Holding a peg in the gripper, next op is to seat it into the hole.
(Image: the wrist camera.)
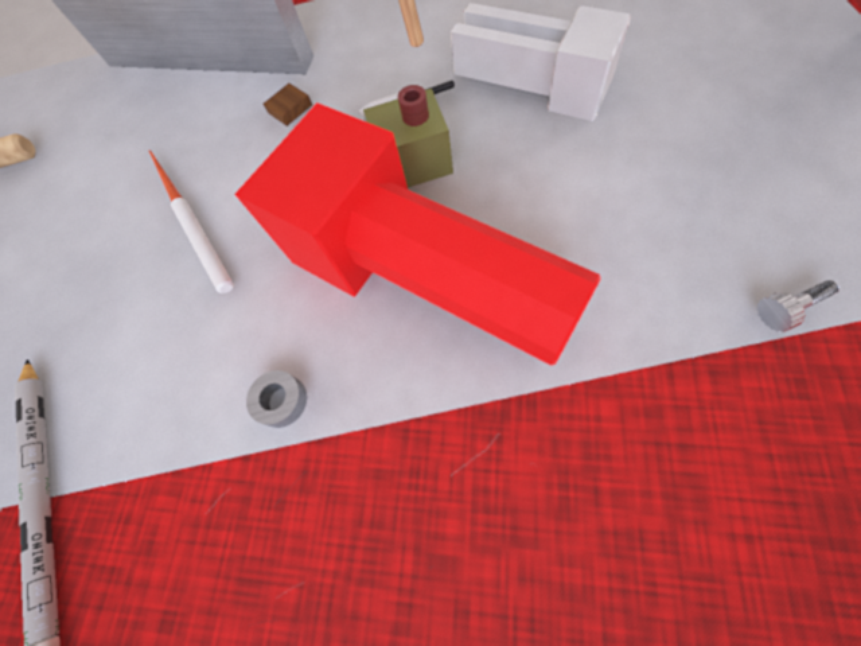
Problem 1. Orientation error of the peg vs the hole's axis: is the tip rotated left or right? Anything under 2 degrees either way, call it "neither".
right
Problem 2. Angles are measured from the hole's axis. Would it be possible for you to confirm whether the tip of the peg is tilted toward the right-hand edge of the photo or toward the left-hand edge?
It is tilted toward the right-hand edge.
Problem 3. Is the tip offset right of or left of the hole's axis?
right
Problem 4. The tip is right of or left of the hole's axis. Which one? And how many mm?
5.7 mm right
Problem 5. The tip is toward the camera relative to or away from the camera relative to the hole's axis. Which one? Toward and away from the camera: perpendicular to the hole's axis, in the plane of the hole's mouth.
toward
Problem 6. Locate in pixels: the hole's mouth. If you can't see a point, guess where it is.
[411, 95]
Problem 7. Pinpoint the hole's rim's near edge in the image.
[412, 100]
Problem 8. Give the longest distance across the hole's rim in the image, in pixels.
16
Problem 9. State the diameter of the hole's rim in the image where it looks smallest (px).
11
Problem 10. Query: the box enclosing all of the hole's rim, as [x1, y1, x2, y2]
[403, 89, 419, 100]
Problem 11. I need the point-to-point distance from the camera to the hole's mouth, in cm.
20.7 cm
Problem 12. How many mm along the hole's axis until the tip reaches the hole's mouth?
30.9 mm
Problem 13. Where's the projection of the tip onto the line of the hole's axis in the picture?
[397, 22]
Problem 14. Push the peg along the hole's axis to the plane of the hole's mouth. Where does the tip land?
[428, 115]
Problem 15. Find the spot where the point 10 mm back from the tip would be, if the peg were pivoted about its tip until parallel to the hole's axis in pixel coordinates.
[412, 14]
